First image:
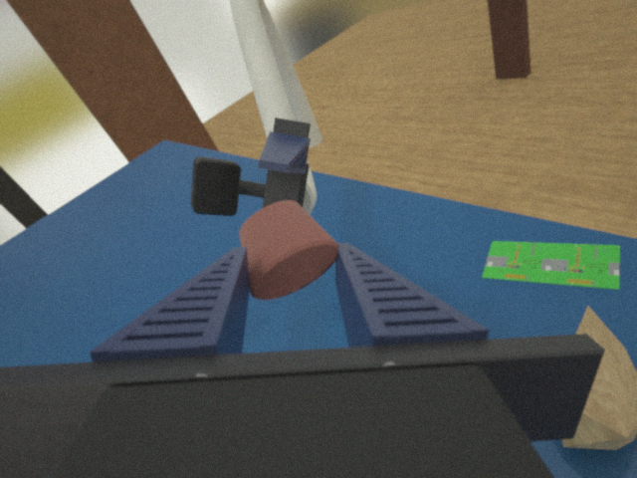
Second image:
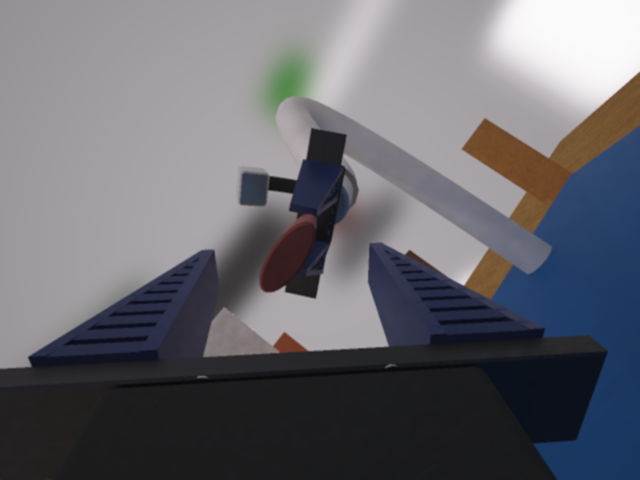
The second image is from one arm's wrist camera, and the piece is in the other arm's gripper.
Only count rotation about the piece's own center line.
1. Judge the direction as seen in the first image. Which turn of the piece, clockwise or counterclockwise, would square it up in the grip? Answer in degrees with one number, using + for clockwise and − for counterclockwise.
25
